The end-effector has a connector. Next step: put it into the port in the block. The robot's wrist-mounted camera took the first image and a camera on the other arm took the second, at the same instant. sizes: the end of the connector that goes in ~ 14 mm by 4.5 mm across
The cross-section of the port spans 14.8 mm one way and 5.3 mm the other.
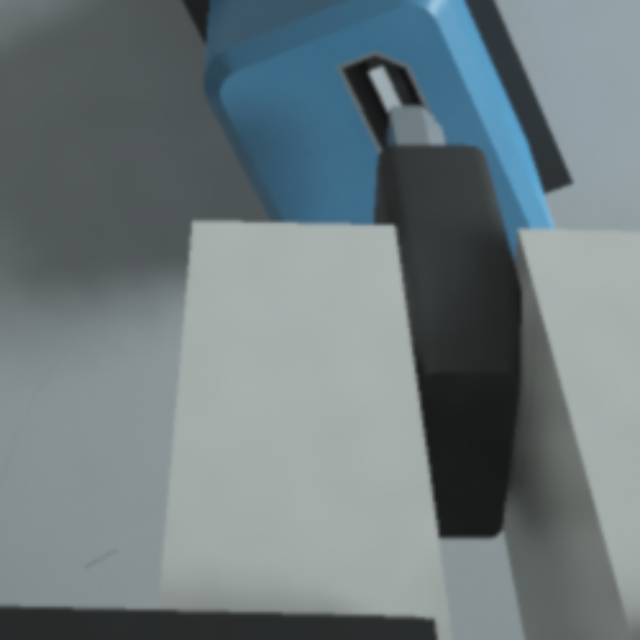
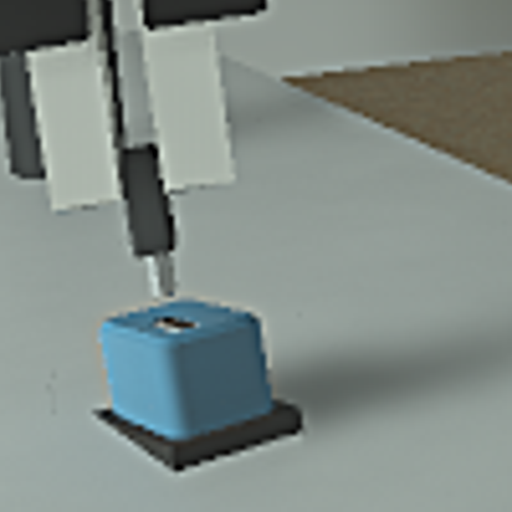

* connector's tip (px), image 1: [411, 172]
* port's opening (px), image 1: [400, 123]
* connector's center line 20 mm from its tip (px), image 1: [442, 342]
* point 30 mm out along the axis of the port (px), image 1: [438, 354]
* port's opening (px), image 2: [171, 324]
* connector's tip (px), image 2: [164, 293]
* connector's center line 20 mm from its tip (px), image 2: [147, 197]
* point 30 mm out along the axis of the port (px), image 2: [147, 180]
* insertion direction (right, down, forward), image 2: [0.11, 0.94, 0.32]
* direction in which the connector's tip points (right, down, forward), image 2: [0.14, 0.95, 0.27]
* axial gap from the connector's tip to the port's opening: 6 mm
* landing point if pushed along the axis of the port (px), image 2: [170, 323]
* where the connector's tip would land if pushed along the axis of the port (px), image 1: [404, 132]
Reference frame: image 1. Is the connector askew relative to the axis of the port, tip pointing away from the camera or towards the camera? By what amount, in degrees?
3° towards
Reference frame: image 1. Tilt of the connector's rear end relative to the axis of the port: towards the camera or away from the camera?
away
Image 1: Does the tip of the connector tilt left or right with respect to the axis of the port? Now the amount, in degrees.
1° left
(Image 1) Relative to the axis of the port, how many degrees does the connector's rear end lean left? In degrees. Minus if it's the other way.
-1
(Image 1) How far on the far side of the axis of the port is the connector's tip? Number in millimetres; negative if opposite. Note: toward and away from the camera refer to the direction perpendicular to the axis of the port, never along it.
1
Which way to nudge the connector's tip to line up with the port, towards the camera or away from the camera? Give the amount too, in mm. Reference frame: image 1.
1 mm towards
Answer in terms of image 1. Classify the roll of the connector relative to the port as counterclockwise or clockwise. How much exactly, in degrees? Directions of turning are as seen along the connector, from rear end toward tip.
25° clockwise
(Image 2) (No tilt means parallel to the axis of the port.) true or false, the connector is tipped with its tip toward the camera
true
